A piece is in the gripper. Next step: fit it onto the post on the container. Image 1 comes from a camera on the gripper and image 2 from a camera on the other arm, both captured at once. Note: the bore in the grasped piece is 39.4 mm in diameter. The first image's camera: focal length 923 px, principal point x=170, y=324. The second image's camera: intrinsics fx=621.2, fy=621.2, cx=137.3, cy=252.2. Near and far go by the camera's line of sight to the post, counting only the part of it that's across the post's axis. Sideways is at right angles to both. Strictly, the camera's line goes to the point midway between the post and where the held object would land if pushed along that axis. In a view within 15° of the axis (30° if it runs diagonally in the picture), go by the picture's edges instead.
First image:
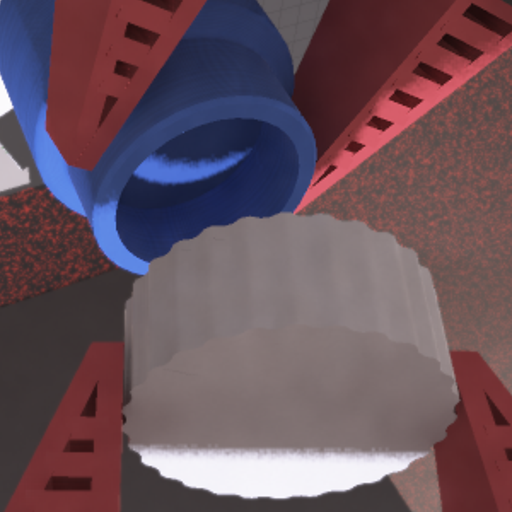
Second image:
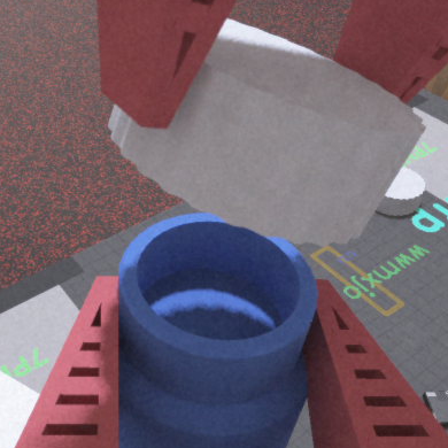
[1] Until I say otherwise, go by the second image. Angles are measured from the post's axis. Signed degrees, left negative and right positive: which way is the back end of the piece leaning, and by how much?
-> +13°
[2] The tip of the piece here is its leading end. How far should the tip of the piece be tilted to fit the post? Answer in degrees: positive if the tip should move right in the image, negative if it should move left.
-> +13°
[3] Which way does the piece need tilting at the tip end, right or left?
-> Right
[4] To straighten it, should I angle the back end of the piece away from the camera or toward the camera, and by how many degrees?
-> Toward the camera, 15 degrees
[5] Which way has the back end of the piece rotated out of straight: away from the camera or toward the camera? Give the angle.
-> Away from the camera, 15°
